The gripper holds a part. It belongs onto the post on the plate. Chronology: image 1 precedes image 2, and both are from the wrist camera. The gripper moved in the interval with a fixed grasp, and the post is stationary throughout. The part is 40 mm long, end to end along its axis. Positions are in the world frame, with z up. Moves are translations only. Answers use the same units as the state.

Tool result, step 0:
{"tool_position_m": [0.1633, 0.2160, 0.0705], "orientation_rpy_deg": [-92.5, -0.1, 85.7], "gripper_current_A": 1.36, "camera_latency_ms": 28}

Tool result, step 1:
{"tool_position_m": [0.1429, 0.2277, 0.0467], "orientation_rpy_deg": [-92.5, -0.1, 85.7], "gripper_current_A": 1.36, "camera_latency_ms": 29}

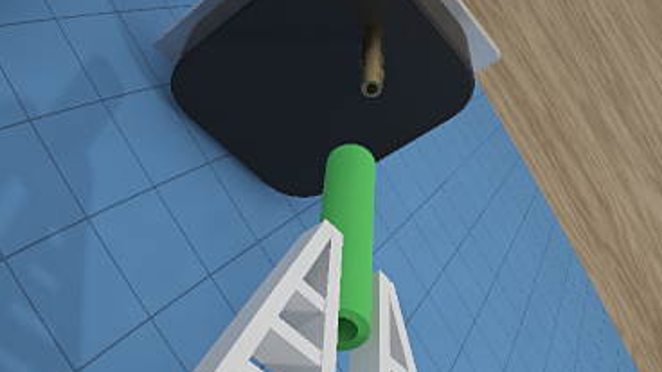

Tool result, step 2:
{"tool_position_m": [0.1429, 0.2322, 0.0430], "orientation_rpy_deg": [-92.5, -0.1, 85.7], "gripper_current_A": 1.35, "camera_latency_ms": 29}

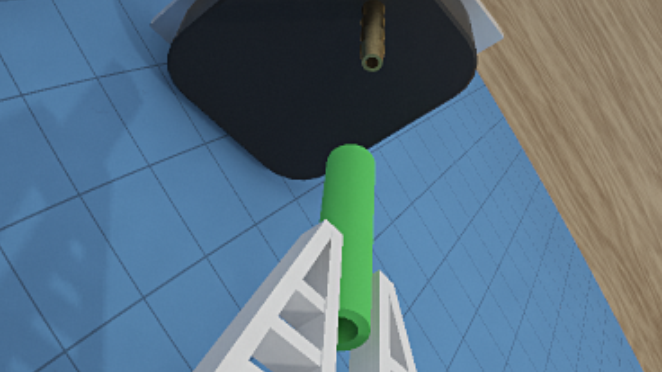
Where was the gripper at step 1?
[0.1429, 0.2277, 0.0467]
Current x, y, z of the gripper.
[0.1429, 0.2322, 0.0430]
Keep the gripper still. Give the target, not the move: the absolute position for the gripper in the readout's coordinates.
[0.1429, 0.2322, 0.0430]
